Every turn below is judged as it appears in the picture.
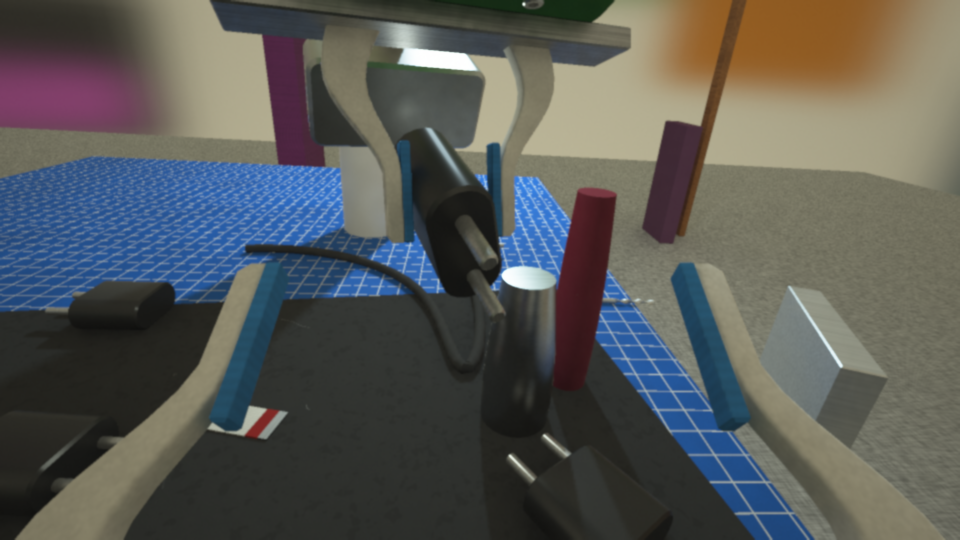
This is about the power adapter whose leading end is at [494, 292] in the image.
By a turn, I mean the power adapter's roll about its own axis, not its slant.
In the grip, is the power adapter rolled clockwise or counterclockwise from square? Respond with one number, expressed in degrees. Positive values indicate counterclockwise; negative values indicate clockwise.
18
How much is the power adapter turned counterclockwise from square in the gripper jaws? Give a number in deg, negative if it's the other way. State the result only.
18
